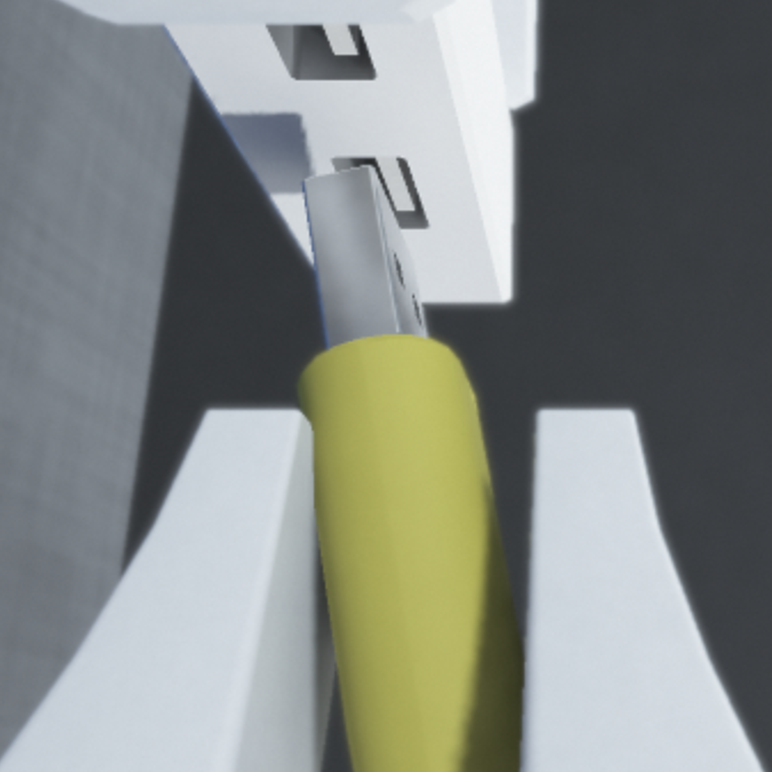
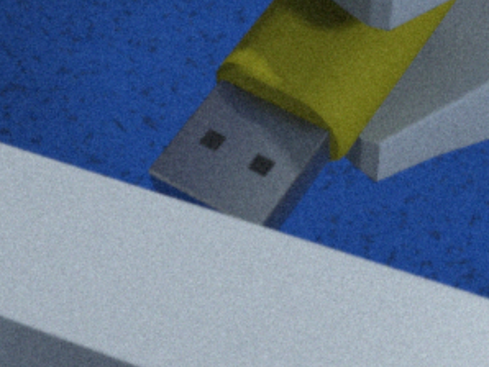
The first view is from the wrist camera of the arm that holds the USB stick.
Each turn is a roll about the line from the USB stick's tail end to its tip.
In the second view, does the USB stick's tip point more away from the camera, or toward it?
toward
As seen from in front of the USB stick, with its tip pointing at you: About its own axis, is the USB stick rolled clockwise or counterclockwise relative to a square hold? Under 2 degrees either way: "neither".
clockwise
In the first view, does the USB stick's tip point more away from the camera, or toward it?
away
